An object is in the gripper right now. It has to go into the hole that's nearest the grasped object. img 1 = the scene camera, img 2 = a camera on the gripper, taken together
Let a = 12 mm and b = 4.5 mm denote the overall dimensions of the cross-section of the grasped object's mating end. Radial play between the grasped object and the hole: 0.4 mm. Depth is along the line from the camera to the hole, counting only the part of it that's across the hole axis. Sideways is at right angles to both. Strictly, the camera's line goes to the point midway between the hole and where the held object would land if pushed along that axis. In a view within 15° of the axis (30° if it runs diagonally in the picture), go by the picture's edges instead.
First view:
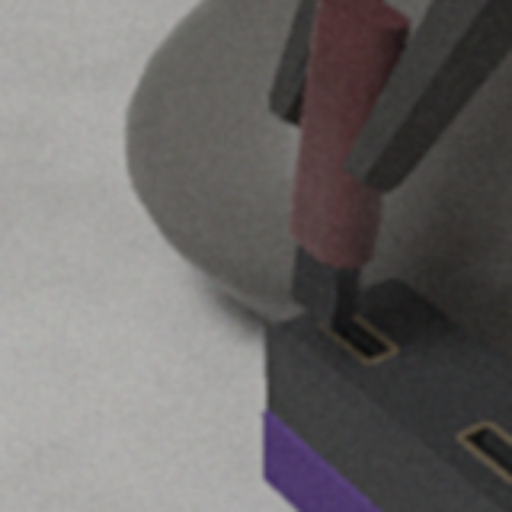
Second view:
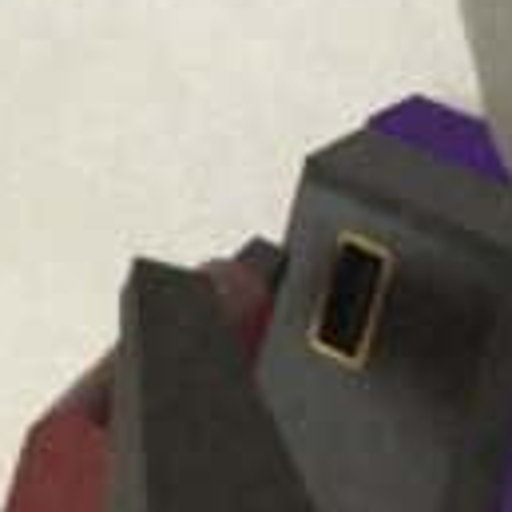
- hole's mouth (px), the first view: (358, 337)
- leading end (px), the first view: (320, 313)
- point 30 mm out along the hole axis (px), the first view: (361, 175)
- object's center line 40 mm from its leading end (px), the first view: (355, 72)
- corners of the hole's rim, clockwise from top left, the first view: (322, 323), (348, 313), (394, 350), (368, 361)
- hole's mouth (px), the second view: (350, 299)
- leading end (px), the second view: (258, 290)
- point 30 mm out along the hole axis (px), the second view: (215, 393)
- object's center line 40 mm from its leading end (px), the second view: (108, 452)
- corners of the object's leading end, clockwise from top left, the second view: (255, 233), (293, 250), (261, 347), (223, 329)
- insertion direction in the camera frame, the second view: [0.52, -0.09, 0.85]
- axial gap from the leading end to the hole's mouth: 8 mm
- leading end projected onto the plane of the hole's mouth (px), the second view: (290, 270)
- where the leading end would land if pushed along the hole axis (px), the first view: (320, 352)

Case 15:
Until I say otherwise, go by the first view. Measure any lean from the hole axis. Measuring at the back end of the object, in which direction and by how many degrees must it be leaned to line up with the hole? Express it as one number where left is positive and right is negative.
+7°

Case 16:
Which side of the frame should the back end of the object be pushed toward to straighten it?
Left

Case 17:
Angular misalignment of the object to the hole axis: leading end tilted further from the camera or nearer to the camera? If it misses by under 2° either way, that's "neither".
nearer

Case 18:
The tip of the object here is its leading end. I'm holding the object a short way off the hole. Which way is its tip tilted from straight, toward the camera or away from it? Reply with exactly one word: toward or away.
toward

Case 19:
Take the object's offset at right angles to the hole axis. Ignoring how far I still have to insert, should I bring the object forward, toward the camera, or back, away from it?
I should bring it back.

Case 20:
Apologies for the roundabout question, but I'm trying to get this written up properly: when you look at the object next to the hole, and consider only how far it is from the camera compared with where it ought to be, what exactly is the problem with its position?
It's too close to the camera

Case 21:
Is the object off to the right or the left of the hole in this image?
The left

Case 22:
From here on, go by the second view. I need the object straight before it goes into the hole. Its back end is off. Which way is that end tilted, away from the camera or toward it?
Toward the camera.

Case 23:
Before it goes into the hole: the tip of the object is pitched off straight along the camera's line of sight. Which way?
Away from the lens
